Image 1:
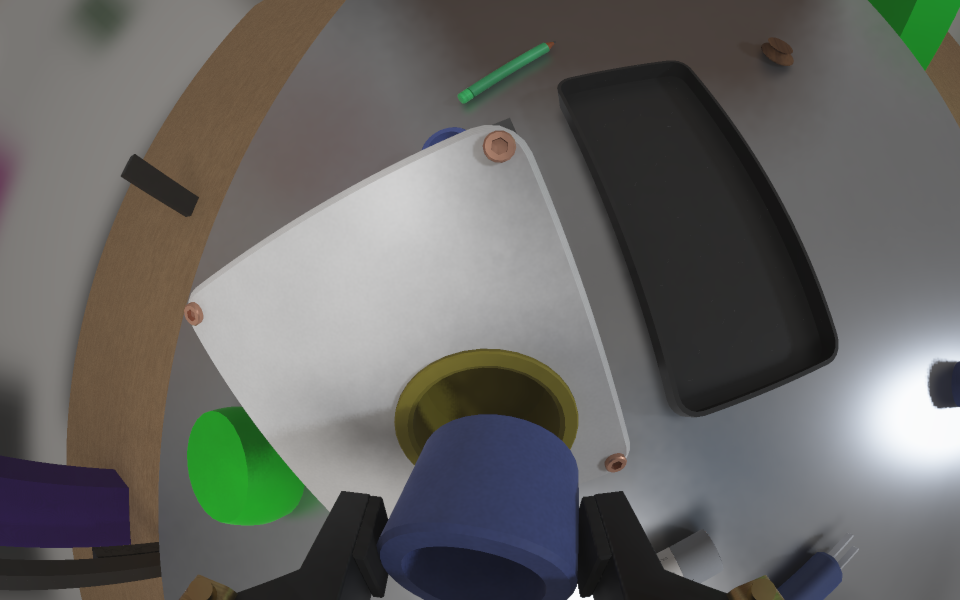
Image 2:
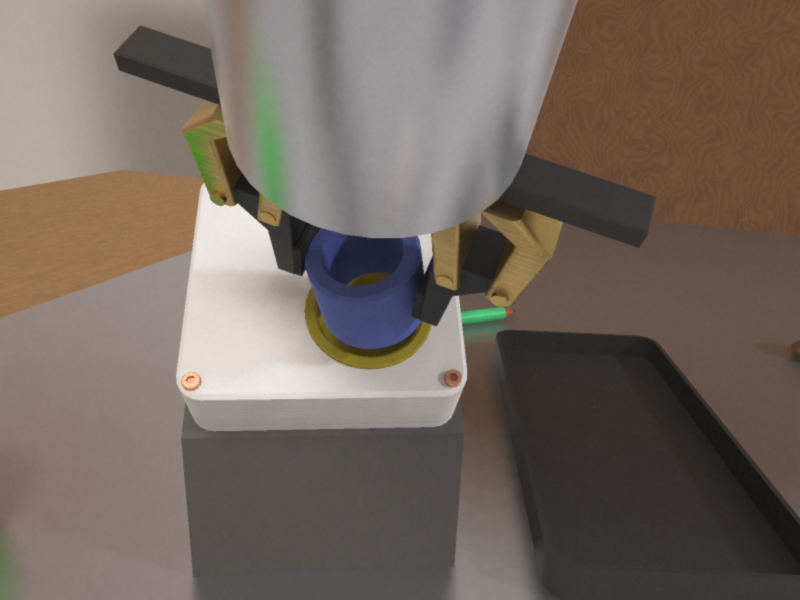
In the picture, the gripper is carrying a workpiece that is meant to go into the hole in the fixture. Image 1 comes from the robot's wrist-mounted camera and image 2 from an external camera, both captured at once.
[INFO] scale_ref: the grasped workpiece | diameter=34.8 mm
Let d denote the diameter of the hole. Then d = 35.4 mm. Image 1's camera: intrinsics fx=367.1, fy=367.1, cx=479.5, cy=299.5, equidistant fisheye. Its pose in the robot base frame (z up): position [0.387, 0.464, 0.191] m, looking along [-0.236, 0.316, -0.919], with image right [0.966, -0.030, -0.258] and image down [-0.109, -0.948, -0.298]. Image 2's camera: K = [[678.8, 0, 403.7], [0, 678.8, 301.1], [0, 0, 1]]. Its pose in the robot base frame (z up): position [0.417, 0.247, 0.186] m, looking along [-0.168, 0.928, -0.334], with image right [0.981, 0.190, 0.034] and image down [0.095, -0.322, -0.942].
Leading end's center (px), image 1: (498, 475)
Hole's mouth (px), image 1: (486, 433)
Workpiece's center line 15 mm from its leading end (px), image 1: (485, 530)
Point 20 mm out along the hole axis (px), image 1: (487, 497)
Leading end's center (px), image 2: (374, 302)
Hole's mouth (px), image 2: (369, 309)
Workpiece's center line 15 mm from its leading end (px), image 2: (367, 276)
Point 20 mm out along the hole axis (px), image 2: (372, 277)
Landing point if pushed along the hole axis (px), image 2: (372, 319)
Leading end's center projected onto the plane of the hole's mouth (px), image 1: (496, 443)
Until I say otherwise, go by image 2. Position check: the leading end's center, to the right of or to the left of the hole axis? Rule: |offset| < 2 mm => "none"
none
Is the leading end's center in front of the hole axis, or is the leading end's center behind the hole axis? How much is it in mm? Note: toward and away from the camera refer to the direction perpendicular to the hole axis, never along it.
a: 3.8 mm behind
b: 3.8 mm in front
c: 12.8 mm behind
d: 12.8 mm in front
b
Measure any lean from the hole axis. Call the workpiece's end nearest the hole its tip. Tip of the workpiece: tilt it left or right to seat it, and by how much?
Left by 10.7°
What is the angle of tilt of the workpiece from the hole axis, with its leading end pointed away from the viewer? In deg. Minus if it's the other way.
-2.5
